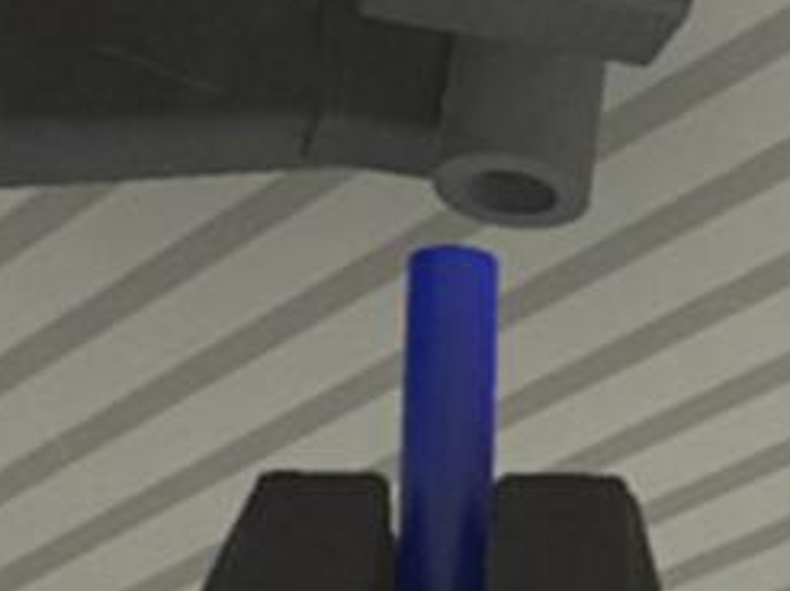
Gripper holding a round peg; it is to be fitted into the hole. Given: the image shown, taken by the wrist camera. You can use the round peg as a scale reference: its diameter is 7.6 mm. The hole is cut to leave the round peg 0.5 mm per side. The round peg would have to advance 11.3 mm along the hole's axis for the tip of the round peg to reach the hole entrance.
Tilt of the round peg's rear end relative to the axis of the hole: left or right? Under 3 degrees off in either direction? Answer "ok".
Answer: right

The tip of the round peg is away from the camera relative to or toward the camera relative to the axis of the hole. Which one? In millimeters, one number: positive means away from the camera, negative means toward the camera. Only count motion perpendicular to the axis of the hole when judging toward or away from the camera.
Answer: -8.6
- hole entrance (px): (510, 193)
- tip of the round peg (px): (453, 262)
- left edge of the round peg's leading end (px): (406, 260)
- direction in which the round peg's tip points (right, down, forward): [0.01, -0.96, 0.27]
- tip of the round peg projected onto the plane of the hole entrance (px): (472, 140)
